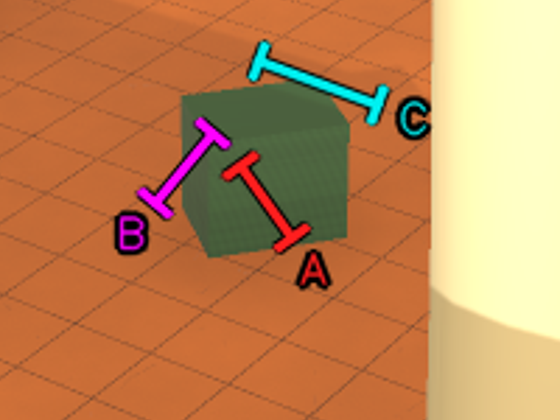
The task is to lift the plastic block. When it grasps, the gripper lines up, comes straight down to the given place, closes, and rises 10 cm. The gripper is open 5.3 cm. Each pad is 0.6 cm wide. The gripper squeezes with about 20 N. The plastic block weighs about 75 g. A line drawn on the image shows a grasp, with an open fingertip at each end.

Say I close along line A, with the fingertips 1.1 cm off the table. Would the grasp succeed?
Yes
